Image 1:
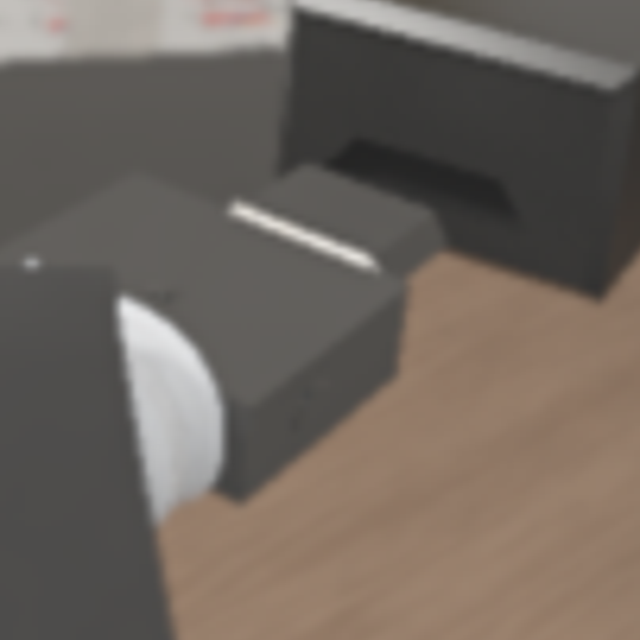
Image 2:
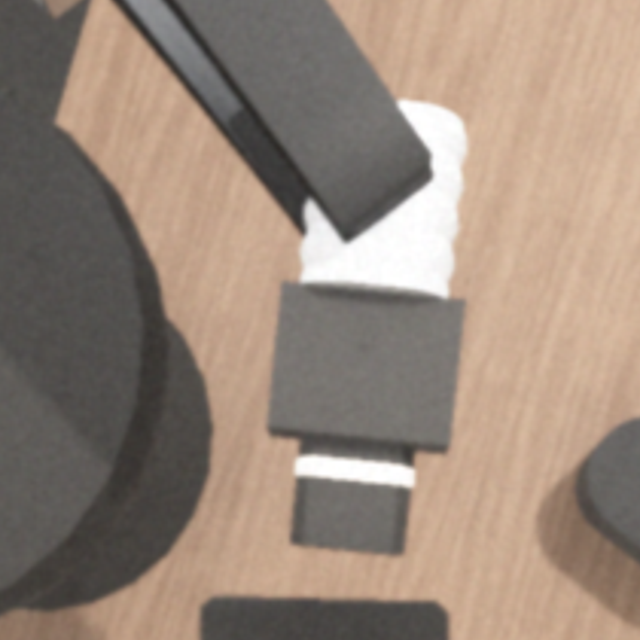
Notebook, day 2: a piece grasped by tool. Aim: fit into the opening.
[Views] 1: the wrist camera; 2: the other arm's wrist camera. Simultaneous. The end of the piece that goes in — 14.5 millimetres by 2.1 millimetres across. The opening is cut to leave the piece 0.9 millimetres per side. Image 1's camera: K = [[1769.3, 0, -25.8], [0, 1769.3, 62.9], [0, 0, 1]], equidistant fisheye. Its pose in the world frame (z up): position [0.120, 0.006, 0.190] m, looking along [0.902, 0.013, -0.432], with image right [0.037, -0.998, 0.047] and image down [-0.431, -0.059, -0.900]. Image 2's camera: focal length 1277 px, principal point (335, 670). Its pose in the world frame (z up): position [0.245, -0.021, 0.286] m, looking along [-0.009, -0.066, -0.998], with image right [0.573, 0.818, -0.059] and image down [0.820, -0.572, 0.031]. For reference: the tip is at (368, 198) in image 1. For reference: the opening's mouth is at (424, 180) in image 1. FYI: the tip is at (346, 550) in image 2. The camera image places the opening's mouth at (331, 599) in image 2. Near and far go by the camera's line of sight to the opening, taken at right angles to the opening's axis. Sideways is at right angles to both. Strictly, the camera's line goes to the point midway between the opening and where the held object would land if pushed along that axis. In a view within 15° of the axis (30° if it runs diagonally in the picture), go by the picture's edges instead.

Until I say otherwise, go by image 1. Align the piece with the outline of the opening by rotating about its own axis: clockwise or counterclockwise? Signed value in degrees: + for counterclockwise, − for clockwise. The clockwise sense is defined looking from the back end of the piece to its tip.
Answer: 1.1

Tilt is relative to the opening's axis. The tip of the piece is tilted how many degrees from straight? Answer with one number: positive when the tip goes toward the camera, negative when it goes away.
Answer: +4.0°

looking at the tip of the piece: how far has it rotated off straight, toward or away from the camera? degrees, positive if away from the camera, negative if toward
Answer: -4.0°

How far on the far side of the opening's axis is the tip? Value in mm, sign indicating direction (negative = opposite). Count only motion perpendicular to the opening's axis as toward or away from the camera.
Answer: 1

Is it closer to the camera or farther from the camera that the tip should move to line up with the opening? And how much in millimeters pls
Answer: 1 mm closer
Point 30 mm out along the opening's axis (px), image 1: (219, 350)
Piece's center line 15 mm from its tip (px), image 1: (251, 279)
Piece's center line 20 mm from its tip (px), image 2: (363, 389)
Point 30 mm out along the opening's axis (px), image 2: (337, 357)
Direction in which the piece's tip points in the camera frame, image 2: [-0.10, 0.99, 0.01]
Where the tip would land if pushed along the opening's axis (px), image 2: (345, 600)
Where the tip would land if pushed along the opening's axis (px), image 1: (404, 169)
